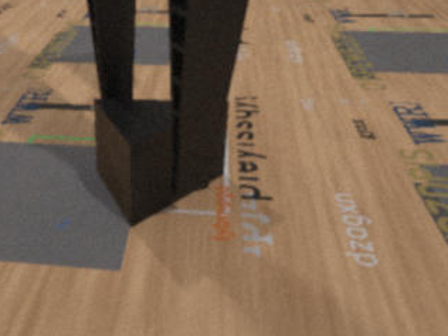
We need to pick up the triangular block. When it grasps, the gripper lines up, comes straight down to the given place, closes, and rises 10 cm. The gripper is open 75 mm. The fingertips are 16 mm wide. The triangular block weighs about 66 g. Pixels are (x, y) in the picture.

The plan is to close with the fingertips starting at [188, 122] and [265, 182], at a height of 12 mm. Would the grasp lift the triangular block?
Yes
